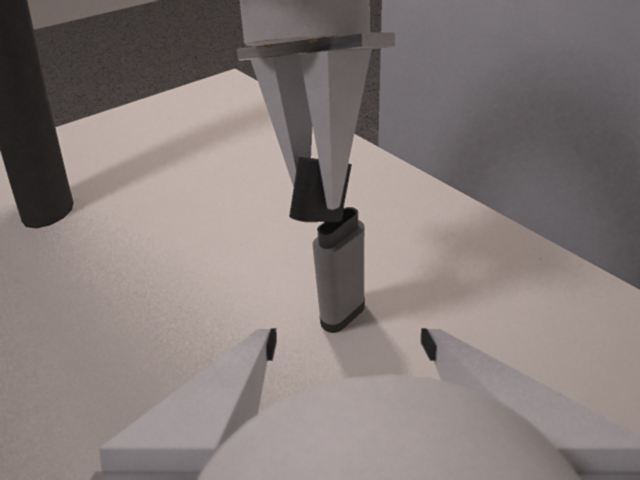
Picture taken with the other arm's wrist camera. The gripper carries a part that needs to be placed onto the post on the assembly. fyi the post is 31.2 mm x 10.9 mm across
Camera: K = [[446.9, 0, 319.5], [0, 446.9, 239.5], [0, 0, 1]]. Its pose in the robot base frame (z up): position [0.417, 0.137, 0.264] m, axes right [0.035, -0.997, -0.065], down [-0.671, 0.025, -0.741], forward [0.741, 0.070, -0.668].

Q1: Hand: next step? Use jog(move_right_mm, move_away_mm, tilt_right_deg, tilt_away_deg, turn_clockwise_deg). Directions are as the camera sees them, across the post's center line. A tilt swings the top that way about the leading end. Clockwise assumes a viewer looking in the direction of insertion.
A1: jog(12.9, 11.9, -14, -27, -3)
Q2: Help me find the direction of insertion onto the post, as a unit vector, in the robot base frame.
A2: [0.00, 0.00, -1.00]
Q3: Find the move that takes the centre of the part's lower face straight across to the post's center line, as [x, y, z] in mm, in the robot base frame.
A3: [12.8, -12.1, 0.0]
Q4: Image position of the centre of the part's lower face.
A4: [315, 218]
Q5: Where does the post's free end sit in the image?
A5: [338, 220]
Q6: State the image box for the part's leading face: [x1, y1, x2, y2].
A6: [288, 214, 341, 222]
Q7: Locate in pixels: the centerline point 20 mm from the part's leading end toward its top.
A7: [321, 183]
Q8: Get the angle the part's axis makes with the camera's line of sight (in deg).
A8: 77.9 degrees
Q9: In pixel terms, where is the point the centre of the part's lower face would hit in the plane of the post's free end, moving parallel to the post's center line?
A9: [317, 234]
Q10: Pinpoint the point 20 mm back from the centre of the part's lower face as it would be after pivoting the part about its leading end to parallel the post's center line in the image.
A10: [313, 189]
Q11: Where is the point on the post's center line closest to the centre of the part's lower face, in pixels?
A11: [337, 204]
